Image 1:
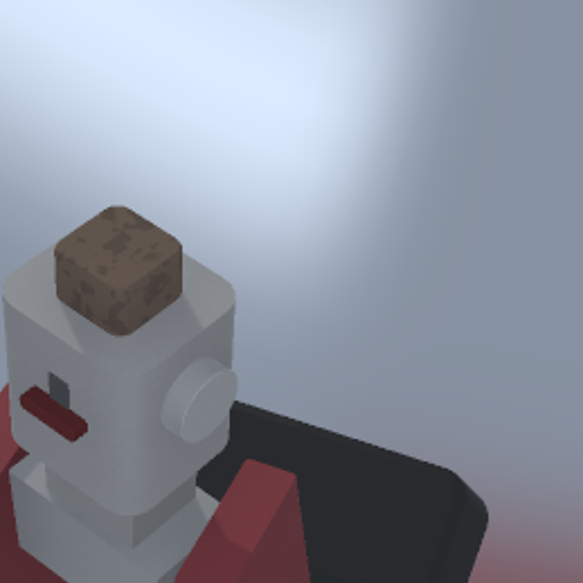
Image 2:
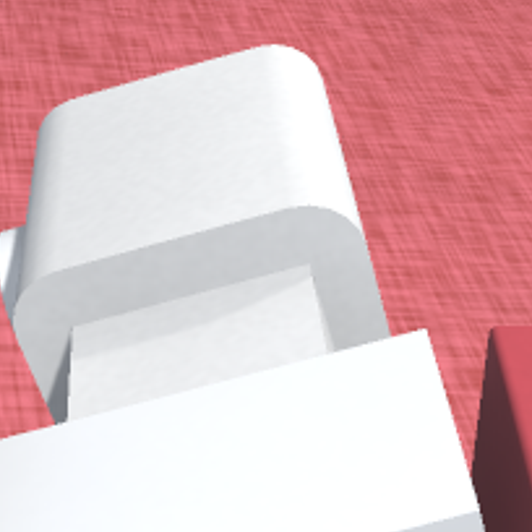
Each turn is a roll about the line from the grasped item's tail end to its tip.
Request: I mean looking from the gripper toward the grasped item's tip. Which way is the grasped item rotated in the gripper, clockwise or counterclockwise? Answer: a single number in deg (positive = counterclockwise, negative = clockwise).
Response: +16

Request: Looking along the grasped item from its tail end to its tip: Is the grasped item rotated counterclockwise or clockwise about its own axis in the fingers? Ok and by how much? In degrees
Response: Counterclockwise, 16°

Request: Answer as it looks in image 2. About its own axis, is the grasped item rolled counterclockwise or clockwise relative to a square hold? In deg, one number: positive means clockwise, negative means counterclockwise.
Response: -16

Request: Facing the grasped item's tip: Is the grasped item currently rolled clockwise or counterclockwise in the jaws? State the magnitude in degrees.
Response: Clockwise, 16°
